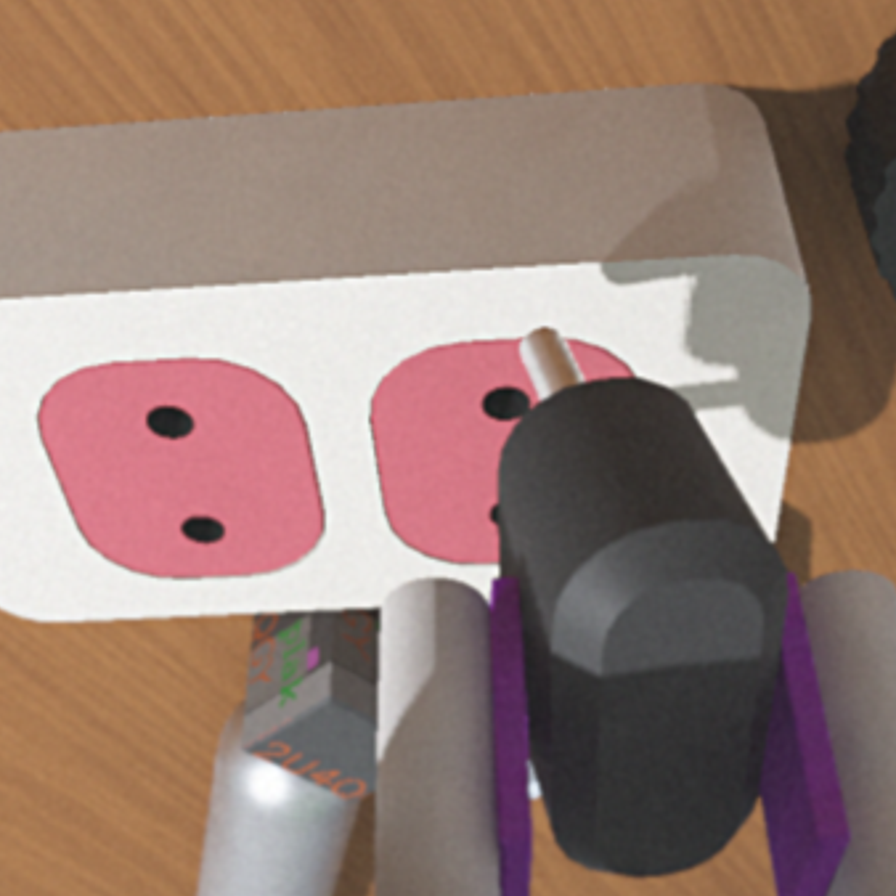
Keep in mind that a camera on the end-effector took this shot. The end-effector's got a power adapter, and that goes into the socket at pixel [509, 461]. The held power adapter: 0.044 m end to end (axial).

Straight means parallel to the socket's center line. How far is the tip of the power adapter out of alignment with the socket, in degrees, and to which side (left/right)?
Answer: 11 degrees, left
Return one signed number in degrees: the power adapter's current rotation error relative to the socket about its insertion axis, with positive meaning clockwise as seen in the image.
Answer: 3
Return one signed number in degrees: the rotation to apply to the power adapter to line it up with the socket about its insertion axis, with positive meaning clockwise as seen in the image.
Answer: -3
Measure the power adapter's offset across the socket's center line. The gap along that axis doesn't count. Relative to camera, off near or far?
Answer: Near
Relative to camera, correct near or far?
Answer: Far
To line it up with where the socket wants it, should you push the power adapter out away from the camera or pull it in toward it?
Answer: Push out
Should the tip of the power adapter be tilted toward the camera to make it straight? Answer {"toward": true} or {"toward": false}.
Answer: {"toward": true}
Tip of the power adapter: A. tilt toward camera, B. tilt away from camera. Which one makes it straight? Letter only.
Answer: A
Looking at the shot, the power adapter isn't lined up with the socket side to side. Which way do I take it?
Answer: Left
